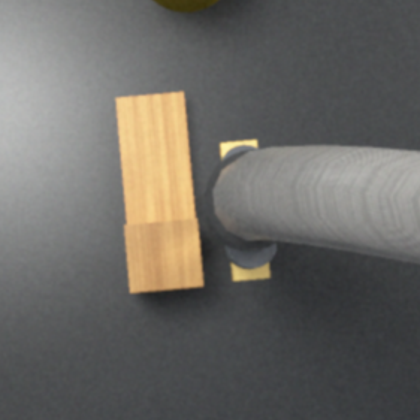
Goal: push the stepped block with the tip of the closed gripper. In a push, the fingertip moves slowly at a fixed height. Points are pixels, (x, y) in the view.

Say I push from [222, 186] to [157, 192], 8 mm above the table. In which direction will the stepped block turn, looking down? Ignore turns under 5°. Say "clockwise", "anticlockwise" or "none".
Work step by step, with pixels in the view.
In the view, it goes mostly left.
The center of mass is at [161, 224].
The push's line passes above the center of mass.
Pushing left, above the center of mass, turns it counterclockwise.
Answer: anticlockwise
